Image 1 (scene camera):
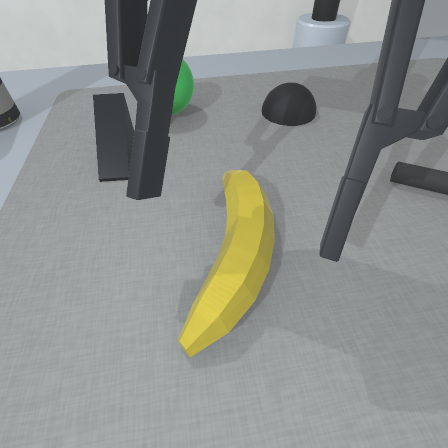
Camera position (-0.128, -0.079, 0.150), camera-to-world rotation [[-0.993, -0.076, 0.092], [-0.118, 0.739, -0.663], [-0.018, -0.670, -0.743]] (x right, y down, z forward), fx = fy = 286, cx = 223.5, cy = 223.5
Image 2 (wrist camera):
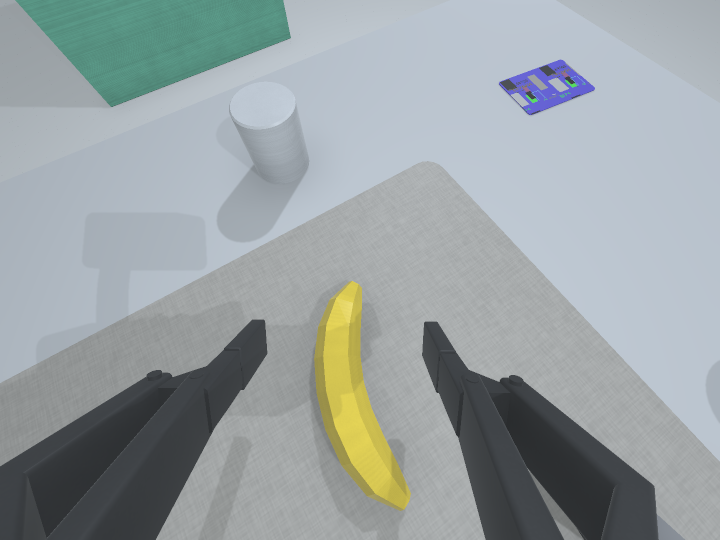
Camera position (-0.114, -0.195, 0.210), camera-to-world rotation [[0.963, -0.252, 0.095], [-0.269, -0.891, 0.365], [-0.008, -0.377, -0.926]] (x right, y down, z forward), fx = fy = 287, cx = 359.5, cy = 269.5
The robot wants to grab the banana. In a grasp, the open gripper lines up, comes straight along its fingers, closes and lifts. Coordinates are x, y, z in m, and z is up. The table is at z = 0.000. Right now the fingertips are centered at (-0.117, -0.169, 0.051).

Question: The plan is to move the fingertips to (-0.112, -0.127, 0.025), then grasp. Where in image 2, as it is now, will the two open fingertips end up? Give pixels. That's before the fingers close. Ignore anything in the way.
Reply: (276, 281) and (401, 282)

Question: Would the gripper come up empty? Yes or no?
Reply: Yes
